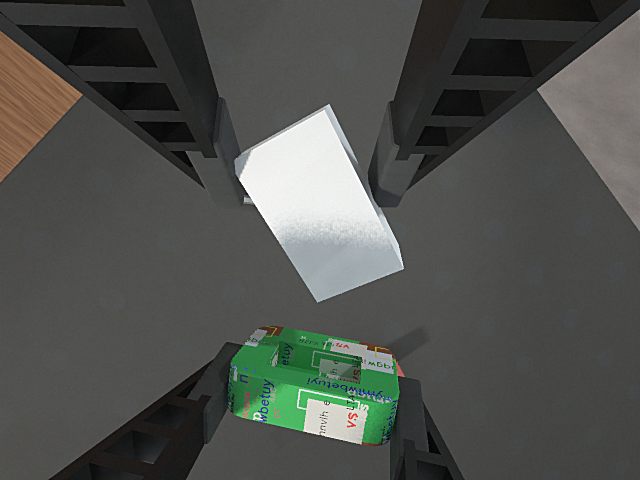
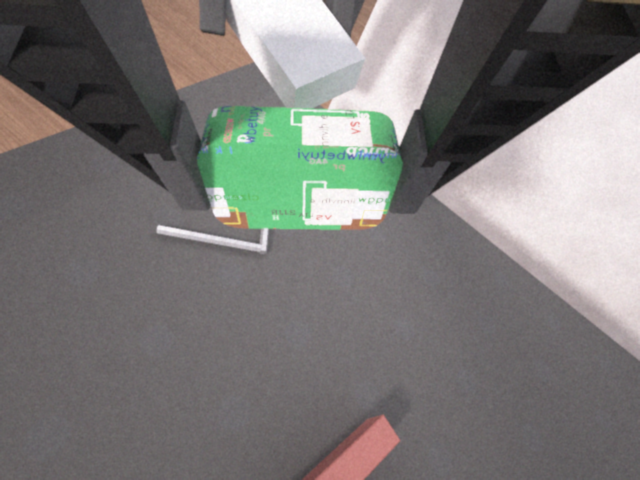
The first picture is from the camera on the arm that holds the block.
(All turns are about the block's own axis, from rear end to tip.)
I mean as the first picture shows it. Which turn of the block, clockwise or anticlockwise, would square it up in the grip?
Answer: anticlockwise

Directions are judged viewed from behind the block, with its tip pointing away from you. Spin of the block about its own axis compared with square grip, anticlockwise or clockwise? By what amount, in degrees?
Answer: 8.6 degrees clockwise

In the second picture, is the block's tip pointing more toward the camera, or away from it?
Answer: toward

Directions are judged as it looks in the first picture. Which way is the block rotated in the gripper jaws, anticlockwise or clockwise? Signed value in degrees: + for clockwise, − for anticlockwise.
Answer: +8.6

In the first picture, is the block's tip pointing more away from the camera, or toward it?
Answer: away

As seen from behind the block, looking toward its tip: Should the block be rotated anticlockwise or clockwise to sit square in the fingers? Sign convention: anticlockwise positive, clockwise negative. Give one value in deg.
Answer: +8.6
